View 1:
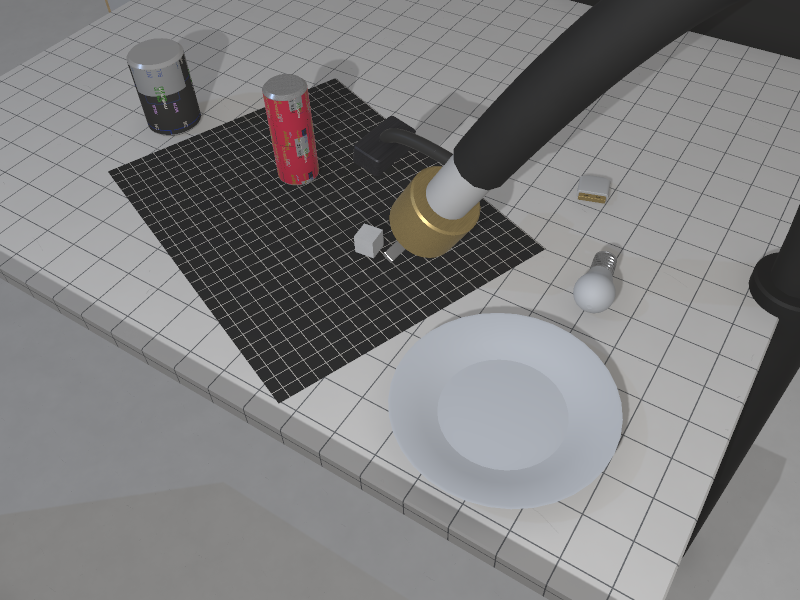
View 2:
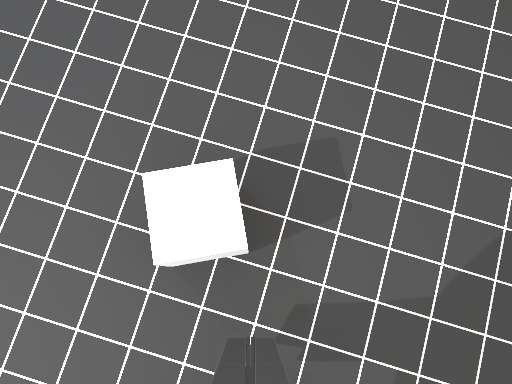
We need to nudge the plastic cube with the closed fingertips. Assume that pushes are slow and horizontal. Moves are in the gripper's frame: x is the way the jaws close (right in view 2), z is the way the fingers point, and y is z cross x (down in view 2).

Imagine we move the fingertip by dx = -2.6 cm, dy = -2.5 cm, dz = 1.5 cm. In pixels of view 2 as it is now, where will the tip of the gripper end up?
[161, 243]

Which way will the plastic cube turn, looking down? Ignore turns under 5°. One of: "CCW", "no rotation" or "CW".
CW

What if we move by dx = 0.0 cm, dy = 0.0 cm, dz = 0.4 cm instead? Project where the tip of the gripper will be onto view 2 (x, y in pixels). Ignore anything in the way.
[250, 342]
